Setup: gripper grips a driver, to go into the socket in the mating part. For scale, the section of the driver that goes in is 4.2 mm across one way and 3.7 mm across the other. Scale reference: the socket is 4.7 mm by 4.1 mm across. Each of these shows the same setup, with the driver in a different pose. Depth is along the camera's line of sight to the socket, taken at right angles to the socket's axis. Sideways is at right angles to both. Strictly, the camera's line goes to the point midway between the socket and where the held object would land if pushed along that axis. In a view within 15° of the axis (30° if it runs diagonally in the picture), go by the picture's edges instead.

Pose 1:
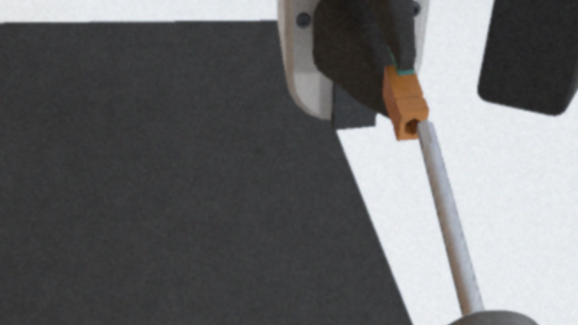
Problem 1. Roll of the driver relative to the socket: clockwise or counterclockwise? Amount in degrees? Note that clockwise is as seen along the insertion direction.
3° clockwise

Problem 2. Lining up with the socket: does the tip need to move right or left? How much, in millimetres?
2 mm left

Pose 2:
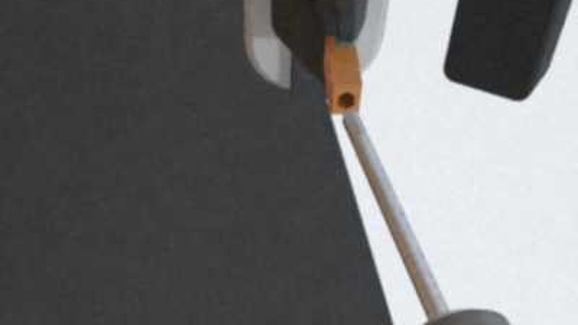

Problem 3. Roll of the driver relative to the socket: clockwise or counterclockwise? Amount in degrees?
0°

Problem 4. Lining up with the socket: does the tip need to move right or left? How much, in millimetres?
0 mm

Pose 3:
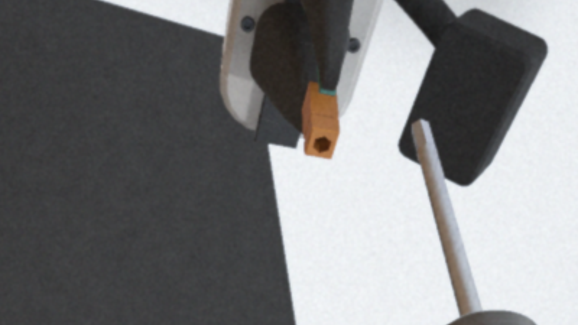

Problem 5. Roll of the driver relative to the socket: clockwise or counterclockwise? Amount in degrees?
18° counterclockwise

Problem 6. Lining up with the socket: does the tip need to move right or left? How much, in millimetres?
23 mm left

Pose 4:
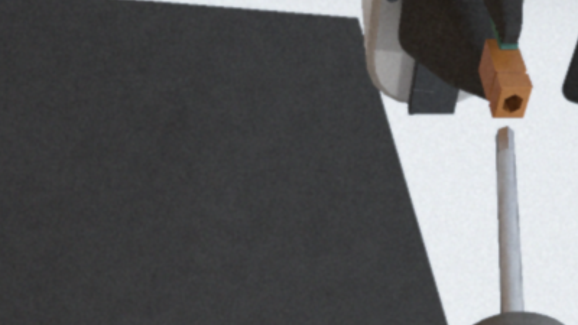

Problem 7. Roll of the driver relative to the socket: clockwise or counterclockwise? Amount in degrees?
5° clockwise

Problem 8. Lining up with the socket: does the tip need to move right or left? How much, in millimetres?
3 mm right

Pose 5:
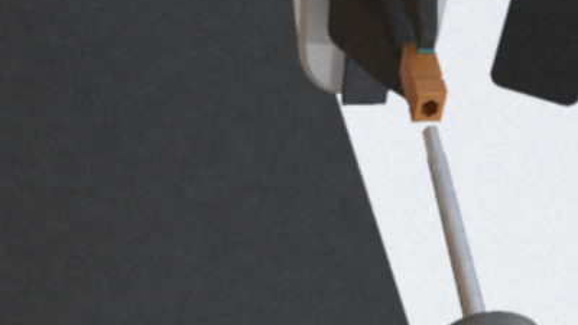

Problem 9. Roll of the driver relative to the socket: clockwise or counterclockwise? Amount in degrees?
20° counterclockwise

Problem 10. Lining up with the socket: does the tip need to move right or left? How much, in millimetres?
1 mm right

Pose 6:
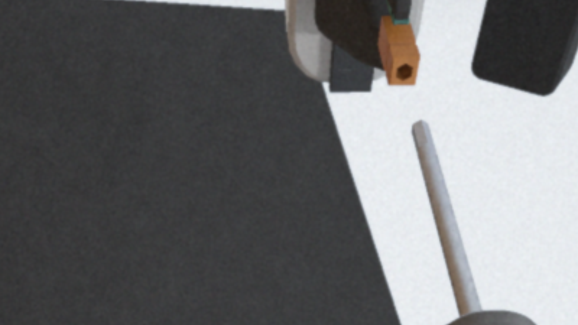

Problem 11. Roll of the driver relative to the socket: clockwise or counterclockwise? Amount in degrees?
0°

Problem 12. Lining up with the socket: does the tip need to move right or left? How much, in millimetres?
0 mm

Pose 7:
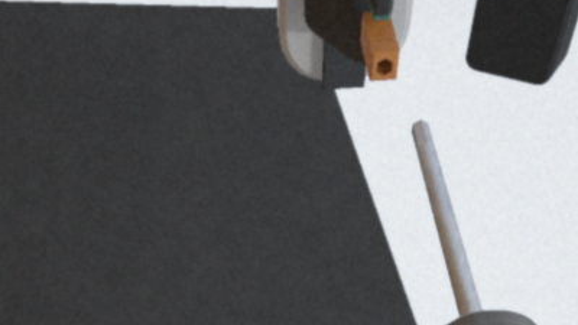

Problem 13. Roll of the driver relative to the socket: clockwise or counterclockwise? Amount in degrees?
2° clockwise

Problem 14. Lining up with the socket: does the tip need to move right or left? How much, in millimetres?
4 mm left

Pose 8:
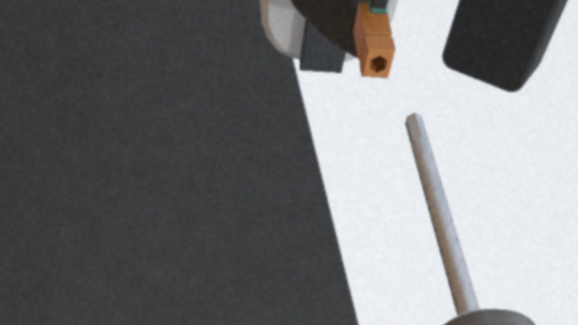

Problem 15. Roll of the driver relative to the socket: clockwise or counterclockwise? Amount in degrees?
5° counterclockwise

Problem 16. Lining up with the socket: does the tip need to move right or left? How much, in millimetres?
5 mm left
